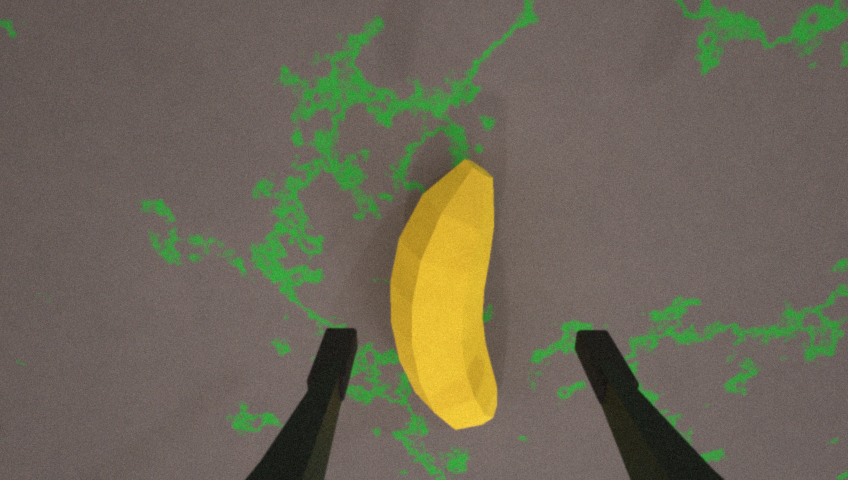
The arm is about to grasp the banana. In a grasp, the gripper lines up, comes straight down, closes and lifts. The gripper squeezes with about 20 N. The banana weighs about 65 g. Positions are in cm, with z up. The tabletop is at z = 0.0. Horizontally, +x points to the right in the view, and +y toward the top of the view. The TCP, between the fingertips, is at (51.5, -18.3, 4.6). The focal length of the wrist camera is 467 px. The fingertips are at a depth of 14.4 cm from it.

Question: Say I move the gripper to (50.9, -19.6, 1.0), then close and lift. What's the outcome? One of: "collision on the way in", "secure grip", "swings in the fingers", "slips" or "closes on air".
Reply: secure grip

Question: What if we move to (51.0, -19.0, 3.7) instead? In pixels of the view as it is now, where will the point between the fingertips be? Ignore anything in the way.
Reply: (447, 340)

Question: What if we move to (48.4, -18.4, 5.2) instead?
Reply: (362, 351)

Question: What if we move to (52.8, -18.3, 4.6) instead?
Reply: (505, 339)

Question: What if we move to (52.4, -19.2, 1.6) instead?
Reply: (482, 311)

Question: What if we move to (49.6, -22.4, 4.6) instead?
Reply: (405, 439)
